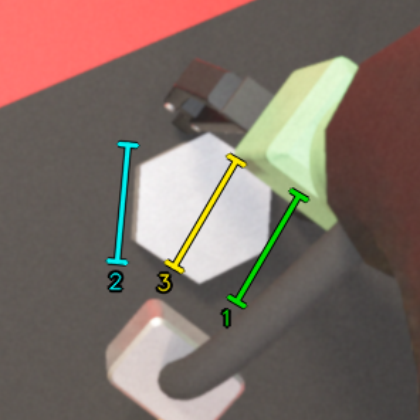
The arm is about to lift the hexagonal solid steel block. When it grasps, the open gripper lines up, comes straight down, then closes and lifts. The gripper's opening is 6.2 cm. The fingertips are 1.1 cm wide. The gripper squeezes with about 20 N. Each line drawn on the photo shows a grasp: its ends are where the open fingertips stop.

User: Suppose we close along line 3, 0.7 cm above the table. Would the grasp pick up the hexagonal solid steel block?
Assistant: No.
